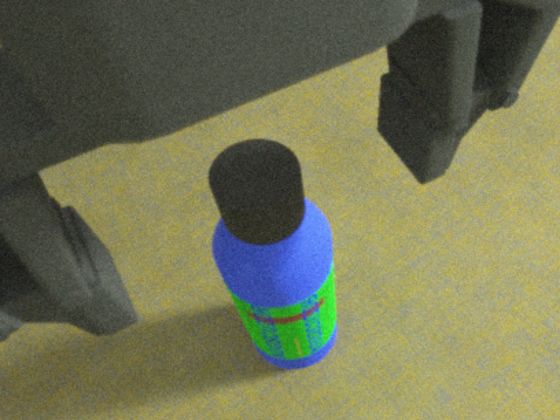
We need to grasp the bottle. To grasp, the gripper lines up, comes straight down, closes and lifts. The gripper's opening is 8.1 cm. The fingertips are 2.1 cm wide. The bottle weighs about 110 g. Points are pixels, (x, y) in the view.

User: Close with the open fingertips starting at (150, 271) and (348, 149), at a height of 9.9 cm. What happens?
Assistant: It's held firmly, and lifts cleanly.
